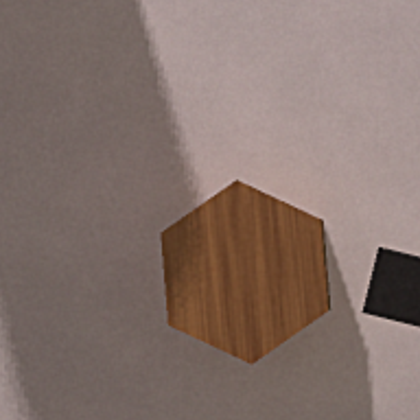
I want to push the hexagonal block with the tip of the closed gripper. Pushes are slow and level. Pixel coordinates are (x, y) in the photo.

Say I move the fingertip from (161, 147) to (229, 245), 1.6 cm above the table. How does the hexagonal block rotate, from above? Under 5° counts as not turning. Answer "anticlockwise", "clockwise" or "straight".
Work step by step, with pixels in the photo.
In the photo, it goes mostly down.
The center of mass is at (247, 271).
The push's line passes through the center of mass.
Pushing down, through the center of mass, slides it with almost no turn.
Answer: straight
